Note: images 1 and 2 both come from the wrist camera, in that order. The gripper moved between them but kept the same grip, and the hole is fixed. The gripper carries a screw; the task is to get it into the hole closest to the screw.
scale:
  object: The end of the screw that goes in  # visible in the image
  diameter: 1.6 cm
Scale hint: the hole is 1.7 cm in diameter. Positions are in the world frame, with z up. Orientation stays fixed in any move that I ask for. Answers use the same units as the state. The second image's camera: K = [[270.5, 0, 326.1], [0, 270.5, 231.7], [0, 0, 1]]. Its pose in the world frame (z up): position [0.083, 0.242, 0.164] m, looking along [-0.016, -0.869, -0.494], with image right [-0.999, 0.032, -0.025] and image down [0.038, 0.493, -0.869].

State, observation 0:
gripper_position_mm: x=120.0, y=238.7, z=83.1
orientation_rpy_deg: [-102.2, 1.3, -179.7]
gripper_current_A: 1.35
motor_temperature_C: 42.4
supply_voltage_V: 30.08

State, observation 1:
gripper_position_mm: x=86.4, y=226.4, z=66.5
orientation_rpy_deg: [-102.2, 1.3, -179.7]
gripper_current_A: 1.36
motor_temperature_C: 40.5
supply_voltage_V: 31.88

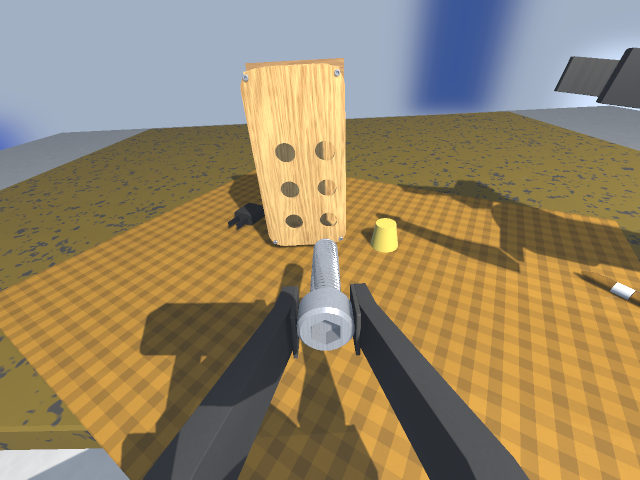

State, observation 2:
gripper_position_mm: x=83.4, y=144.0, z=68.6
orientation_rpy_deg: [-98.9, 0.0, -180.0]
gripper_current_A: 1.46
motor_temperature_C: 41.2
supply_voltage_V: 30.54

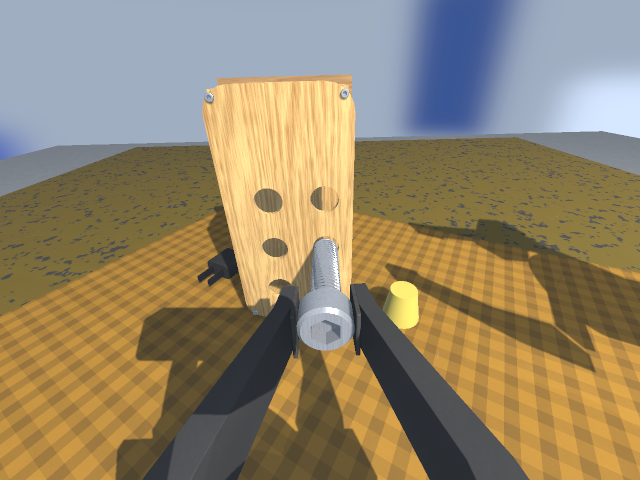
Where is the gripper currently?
x=83.4, y=144.0, z=68.6

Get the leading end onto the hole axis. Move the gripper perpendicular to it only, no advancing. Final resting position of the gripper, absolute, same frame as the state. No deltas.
x=83.1, y=144.0, z=69.3

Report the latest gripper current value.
1.46 A
